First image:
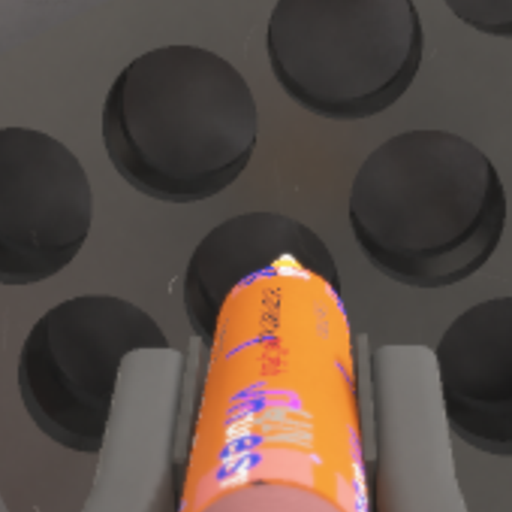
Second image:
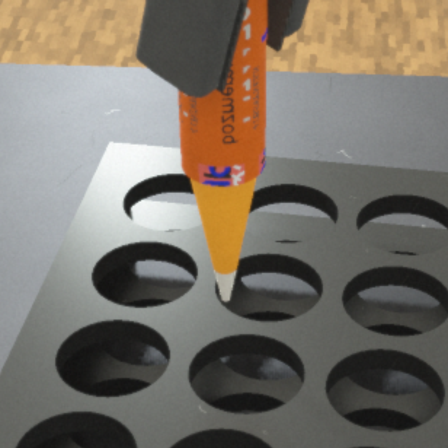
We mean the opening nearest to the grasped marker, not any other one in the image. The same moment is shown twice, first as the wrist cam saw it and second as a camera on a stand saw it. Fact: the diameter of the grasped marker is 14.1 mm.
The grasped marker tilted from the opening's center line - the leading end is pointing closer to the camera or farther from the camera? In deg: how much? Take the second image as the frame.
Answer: 0.4 deg closer
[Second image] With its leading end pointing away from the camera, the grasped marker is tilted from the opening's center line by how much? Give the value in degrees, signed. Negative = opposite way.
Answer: -0.4
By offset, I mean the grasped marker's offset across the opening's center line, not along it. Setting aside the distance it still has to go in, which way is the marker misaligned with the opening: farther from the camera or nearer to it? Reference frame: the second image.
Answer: Farther
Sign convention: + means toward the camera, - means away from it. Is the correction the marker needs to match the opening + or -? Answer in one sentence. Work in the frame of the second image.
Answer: The correction is +.
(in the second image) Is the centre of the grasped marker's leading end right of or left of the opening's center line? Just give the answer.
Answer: Left
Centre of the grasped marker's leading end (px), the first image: (286, 260)
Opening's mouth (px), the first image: (261, 291)
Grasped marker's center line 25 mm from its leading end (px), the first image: (283, 319)
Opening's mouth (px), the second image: (246, 372)
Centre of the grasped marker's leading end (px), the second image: (225, 298)
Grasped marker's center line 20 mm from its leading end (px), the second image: (224, 208)
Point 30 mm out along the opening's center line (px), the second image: (245, 242)
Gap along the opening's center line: 11.7 mm
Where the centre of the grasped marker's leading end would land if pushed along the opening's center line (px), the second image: (226, 346)
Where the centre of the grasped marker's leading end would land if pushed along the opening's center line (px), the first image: (287, 238)
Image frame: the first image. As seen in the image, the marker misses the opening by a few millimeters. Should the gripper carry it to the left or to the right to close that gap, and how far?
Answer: To the left, 3.6 mm
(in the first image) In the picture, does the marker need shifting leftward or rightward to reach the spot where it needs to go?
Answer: It needs shifting leftward.
